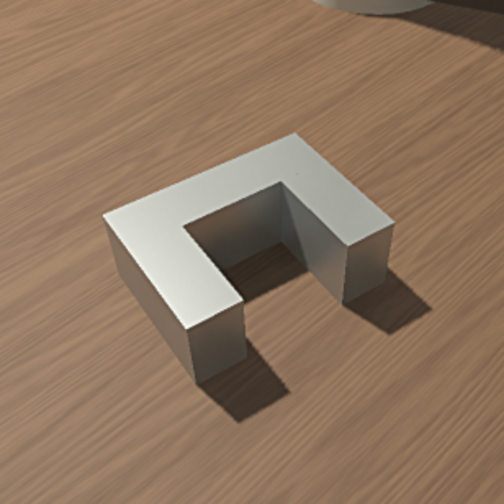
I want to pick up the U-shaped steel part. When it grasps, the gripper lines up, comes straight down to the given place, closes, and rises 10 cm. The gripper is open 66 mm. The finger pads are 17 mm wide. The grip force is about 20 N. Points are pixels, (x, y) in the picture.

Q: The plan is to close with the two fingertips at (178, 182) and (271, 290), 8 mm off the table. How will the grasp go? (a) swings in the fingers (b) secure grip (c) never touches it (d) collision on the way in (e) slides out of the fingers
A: b
